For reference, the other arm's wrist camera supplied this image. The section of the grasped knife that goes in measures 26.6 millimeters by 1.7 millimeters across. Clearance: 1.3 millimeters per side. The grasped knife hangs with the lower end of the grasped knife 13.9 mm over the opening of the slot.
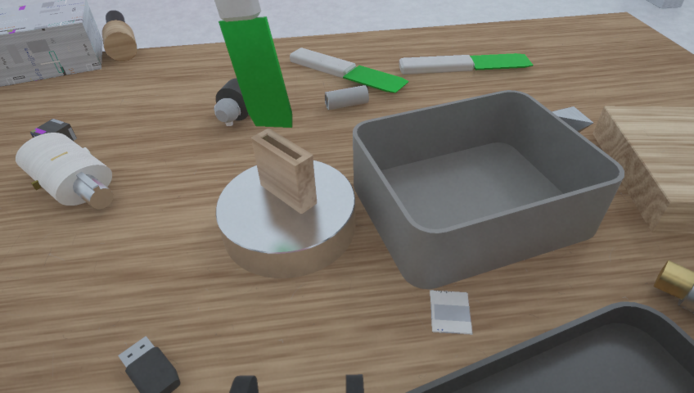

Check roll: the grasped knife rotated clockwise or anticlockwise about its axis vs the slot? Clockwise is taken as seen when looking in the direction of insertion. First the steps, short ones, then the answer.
Across its tip, its midline runs from [256, 125] to [291, 127]
Matched to the slot, that would run from [261, 122] to [287, 130]
So it's rolled about 19° anticlockwise
Answer: anticlockwise

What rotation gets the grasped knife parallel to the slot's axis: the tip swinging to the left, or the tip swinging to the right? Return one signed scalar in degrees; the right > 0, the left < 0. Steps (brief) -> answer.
Tip at [273, 126]
50 mm back along its center line: [244, 27]
If it were straight, that would be at [258, 31]
The difference has a component of 13.9 px to the left
At about 2.26 px/mm, that's 13.9 / 2.26 = 6.2 mm
Its tail end leans asin(6.2 / 50) = 7° that way, so its tip points to the right
Answer: -7

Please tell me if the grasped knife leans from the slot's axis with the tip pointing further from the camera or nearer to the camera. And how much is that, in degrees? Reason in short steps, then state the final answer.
If it were straight, the grasped knife would be seen about 57° from end-on
It's seen about 67° from end-on
Its tail end leans 67 - 57 = 10° further from the camera, so its tip points nearer to the camera
Answer: nearer, 10 deg

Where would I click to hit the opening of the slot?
[281, 146]

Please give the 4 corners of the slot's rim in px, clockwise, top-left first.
[261, 137], [267, 134], [301, 155], [295, 158]

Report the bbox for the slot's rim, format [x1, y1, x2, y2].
[261, 134, 301, 158]

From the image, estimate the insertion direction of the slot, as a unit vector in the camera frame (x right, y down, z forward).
[0.03, 0.74, 0.67]

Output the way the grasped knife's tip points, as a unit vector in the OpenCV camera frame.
[0.18, 0.82, 0.55]

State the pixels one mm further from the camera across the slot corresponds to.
1.1

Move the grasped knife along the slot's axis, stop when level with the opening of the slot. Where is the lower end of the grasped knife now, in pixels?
[277, 148]
